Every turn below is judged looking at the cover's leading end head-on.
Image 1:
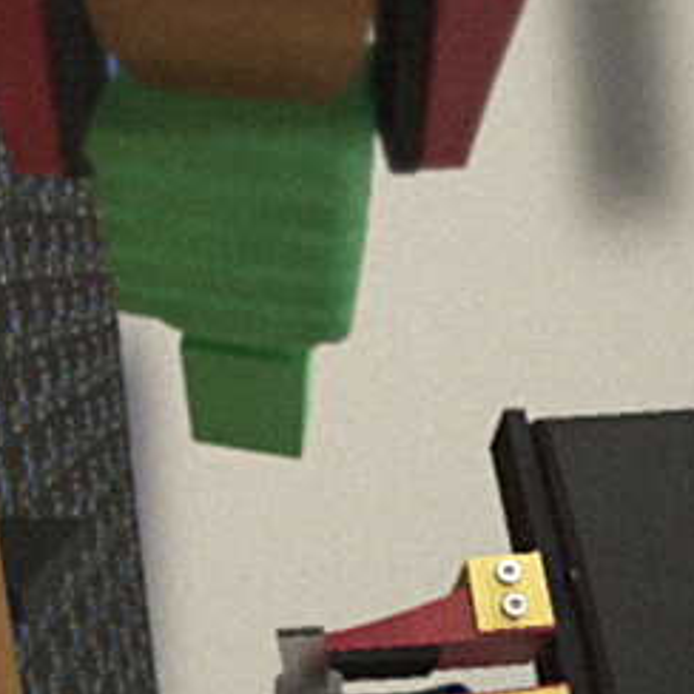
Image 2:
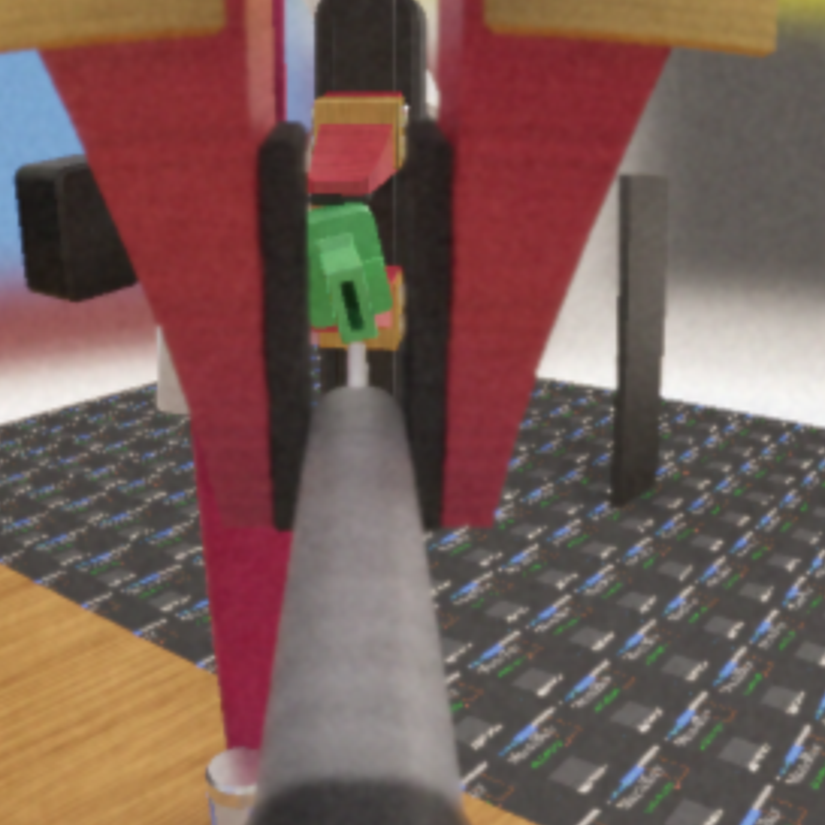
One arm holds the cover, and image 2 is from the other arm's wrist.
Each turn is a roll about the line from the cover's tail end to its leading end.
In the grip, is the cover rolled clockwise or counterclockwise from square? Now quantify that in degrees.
counterclockwise, 13°

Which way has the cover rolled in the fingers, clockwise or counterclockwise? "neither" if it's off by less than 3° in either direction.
counterclockwise
